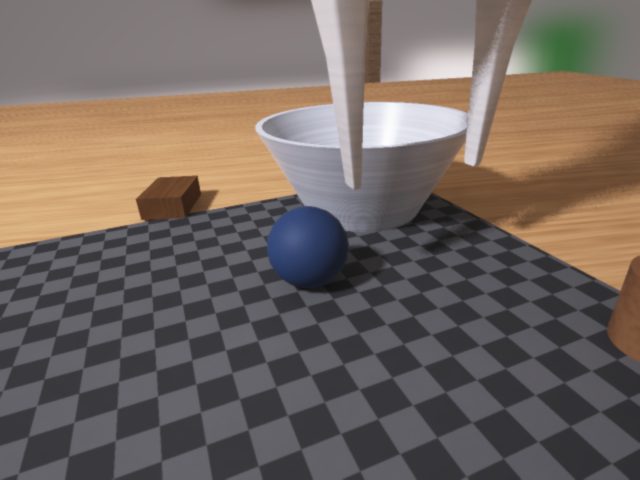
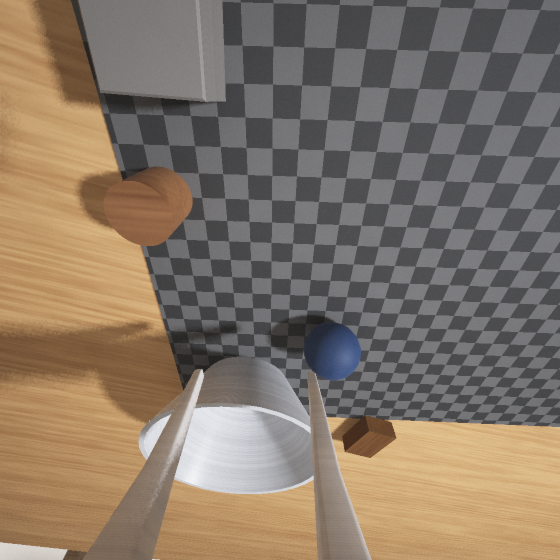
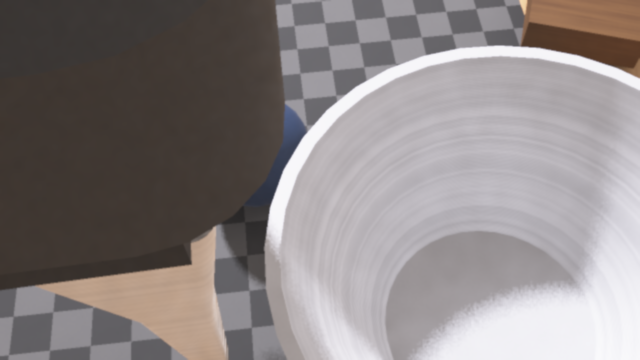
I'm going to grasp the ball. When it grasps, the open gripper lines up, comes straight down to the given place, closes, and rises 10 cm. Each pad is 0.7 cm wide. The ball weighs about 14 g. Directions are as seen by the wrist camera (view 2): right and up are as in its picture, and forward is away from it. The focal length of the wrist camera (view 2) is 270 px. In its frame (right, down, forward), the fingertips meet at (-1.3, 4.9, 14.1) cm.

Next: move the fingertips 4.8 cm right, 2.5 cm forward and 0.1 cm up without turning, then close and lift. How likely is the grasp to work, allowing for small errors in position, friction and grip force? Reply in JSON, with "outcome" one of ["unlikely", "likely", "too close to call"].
{"outcome": "too close to call"}

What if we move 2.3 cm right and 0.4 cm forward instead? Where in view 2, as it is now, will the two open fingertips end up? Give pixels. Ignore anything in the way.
(247, 370) and (349, 372)

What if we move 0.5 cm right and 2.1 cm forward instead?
(221, 360) and (312, 362)

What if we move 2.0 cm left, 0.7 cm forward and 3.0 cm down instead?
(171, 421) and (270, 424)

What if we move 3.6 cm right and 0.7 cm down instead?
(271, 386) and (377, 389)

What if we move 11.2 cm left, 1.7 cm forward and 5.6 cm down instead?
(23, 457) and (114, 460)

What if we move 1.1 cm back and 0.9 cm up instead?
(197, 360) and (310, 363)

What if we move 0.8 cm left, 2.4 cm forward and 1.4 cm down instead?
(200, 382) and (289, 384)

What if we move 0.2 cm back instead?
(202, 374) and (308, 377)
